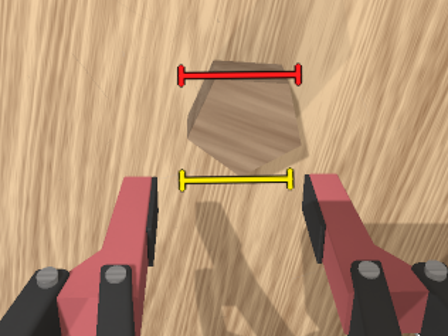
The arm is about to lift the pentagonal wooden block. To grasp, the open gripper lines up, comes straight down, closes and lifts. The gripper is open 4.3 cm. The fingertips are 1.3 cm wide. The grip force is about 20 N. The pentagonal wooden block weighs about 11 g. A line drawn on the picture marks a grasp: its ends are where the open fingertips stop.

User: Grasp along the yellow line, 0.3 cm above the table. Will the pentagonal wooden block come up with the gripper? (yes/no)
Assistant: no
